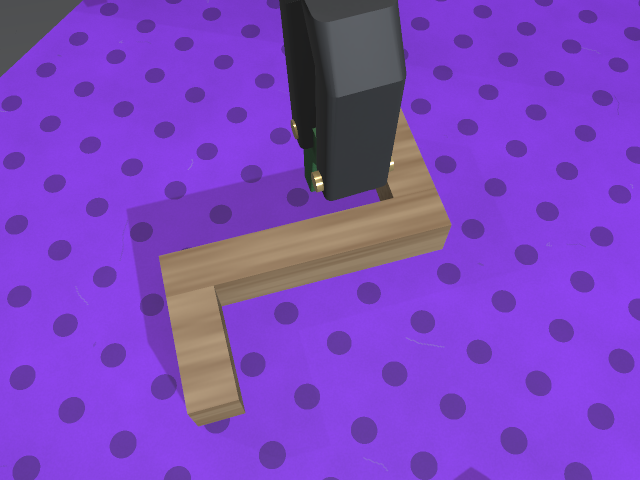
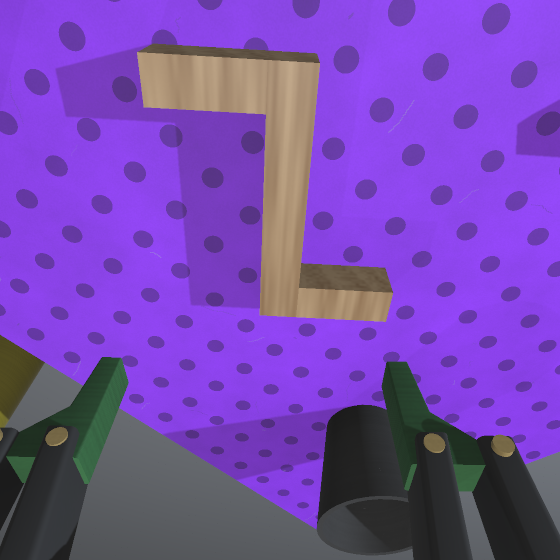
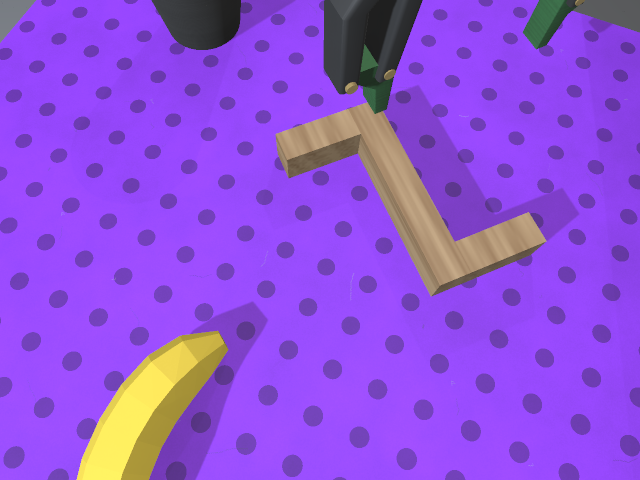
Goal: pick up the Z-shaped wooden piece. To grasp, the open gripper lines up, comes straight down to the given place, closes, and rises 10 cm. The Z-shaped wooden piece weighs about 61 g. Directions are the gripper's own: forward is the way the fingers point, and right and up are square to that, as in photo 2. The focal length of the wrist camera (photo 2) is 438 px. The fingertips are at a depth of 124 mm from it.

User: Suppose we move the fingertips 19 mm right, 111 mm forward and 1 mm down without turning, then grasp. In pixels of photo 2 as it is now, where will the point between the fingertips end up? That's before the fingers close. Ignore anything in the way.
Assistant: (307, 203)

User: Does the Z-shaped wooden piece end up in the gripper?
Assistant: Yes
